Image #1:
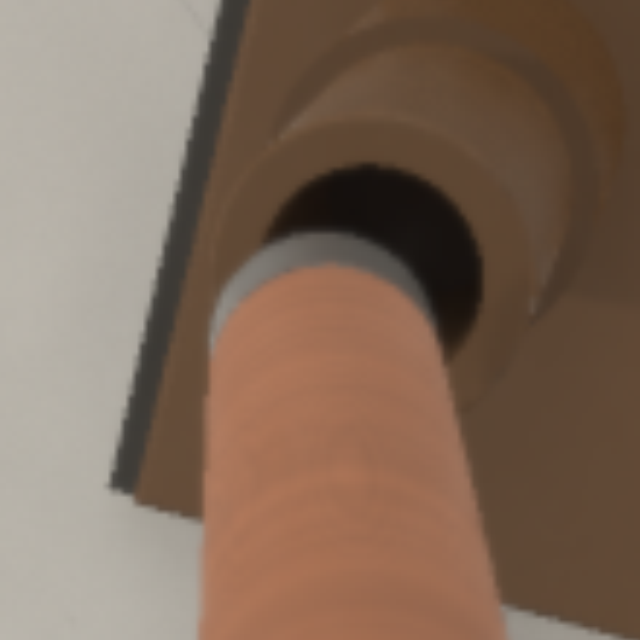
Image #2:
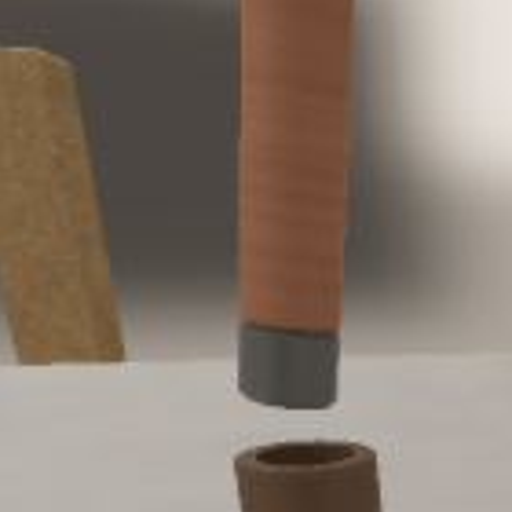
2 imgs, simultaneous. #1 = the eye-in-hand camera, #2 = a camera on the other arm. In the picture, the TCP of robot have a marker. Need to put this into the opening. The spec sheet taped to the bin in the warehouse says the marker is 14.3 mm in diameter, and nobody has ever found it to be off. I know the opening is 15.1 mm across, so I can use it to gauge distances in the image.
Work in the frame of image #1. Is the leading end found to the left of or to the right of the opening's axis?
left
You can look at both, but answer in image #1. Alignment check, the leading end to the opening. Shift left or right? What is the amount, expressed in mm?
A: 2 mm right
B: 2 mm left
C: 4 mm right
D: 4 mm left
A
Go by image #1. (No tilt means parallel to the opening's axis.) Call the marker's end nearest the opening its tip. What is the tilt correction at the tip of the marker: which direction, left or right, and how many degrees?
Right, 9°
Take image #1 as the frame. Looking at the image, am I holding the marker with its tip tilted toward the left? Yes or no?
Yes
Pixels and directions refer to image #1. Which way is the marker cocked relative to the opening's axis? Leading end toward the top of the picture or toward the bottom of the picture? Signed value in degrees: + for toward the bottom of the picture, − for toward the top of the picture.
-1
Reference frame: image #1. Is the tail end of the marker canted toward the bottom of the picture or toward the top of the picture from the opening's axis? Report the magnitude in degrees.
1° down
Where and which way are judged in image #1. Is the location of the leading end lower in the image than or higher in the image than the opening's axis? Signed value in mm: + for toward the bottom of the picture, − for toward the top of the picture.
2
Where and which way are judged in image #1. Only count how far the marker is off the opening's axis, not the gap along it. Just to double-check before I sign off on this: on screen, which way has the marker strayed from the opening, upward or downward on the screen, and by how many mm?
Downward, 2 mm
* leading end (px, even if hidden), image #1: (322, 342)
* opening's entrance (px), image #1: (369, 280)
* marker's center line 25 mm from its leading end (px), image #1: (331, 436)
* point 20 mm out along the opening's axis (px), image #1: (331, 338)
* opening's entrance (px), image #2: (305, 454)
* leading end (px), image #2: (288, 401)
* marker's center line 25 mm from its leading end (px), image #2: (292, 226)
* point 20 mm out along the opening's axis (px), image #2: (288, 322)
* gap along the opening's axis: 9 mm
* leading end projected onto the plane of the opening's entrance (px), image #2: (295, 459)
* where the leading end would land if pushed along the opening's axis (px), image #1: (339, 316)
